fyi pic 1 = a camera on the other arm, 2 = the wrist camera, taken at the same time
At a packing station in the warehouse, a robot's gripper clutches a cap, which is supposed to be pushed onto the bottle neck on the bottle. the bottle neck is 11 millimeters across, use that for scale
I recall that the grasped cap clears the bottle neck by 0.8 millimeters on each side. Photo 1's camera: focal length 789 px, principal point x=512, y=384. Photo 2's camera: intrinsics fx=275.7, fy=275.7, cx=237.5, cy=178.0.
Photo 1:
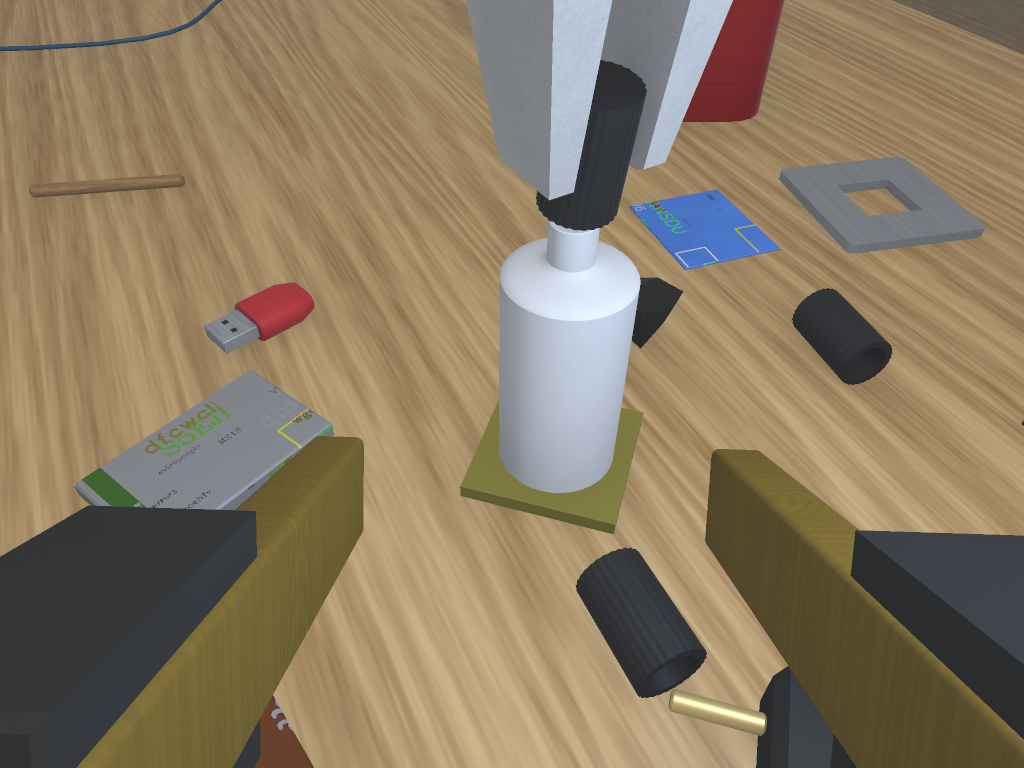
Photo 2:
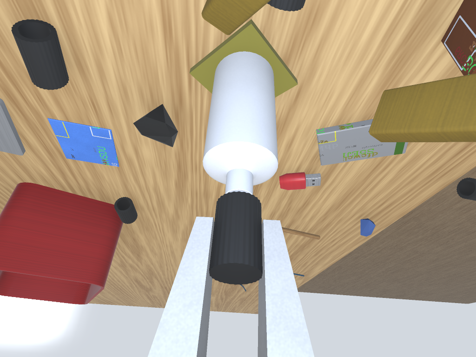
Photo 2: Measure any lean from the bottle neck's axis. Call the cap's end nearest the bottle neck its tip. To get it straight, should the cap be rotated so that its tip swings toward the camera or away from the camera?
Toward the camera
